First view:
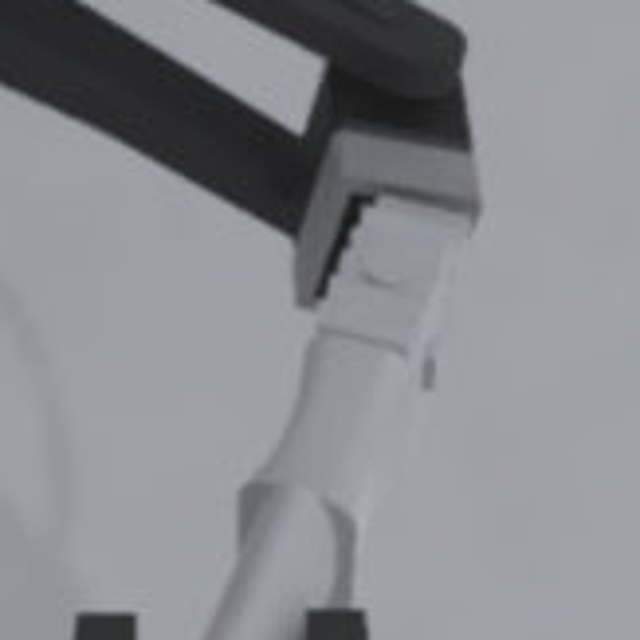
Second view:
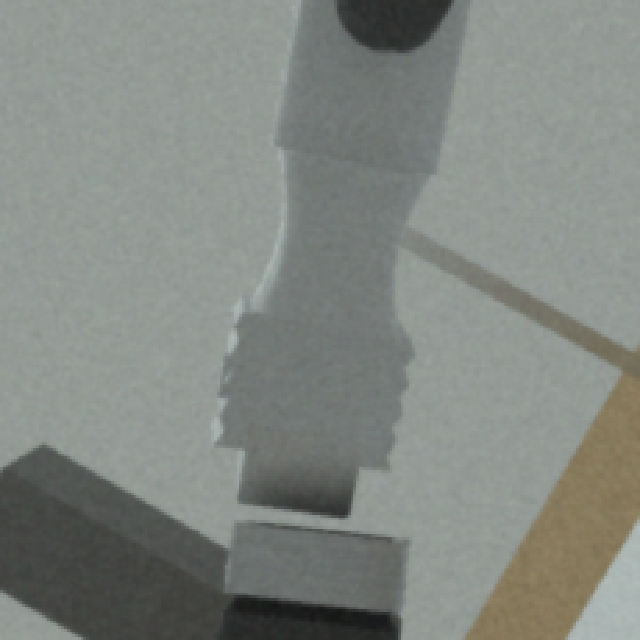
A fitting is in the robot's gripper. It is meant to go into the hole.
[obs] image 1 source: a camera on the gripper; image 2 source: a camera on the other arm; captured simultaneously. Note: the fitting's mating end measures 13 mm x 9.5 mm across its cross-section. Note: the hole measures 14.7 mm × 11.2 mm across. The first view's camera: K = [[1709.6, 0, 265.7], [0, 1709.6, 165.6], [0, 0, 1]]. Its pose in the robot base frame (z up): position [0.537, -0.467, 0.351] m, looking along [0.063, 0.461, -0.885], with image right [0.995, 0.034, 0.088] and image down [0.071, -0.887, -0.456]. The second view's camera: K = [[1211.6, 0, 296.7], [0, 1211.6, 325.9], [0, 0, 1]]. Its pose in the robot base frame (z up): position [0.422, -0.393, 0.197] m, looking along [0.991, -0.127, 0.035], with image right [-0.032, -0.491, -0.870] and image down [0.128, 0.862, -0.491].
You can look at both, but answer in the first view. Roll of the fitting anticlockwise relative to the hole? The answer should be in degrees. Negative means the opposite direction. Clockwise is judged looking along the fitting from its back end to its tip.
13
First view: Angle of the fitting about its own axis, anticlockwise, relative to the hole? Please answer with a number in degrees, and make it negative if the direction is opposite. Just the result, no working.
13
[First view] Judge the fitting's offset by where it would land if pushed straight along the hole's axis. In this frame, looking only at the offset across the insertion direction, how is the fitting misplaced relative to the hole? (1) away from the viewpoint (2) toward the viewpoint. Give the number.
2
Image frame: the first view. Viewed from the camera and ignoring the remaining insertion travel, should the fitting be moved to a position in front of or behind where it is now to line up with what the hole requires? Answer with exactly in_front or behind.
behind
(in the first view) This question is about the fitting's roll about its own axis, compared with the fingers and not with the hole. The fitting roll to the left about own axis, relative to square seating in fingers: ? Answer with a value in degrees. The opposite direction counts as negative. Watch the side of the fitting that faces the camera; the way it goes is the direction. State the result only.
1
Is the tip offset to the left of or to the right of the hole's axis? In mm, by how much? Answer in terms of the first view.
3.8 mm right
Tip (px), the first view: x=422, y=249
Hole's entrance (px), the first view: x=386, y=255
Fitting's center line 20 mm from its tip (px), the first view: x=363, y=388
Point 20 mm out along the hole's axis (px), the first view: x=398, y=396
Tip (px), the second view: x=290, y=496
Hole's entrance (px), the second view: x=325, y=531
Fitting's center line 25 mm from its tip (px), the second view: x=329, y=289
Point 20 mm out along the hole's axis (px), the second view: x=343, y=357
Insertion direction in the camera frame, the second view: [-0.11, 0.99, -0.13]
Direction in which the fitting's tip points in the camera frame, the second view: [-0.18, 0.96, 0.21]
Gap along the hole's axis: 3.4 mm
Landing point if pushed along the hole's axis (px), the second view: x=287, y=526
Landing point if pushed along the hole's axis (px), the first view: x=419, y=227
